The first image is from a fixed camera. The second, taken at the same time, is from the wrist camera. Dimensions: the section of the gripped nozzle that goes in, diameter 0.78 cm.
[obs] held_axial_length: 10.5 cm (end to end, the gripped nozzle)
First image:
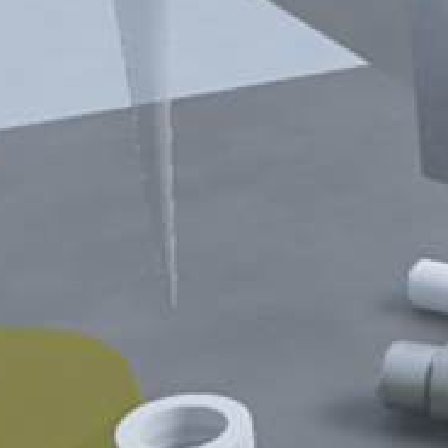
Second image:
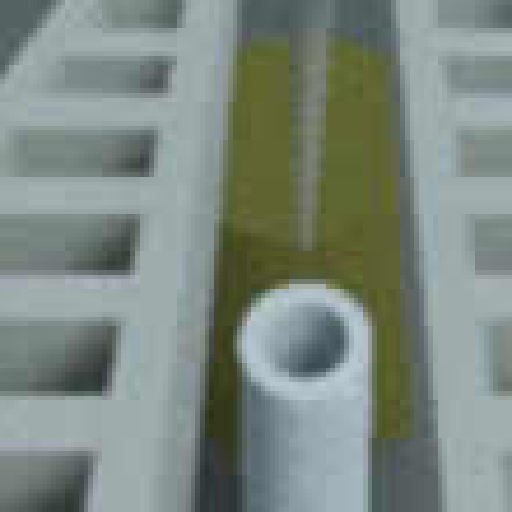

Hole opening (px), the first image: (183, 427)
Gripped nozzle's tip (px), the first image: (170, 302)
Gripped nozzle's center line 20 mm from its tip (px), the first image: (156, 165)
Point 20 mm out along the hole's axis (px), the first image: (165, 300)
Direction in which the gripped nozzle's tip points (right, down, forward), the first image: [0.04, 0.87, 0.49]
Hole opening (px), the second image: (305, 338)
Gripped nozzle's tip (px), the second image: (303, 241)
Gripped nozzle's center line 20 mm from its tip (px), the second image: (306, 131)
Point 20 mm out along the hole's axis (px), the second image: (306, 233)
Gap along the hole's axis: 20.3 mm
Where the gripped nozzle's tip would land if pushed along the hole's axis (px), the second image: (303, 349)
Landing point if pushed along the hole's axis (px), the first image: (188, 432)
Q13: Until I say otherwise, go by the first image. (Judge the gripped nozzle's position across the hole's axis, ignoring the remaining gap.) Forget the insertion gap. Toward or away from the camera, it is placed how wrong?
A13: Too much toward the camera
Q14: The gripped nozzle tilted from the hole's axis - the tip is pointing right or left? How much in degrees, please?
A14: 2.2° left
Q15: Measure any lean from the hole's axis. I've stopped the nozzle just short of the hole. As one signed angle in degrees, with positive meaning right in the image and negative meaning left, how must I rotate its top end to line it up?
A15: -2.2°
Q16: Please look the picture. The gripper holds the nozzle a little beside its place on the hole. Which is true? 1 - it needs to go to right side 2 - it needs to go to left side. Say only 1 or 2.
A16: 2
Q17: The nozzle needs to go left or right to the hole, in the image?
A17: Left
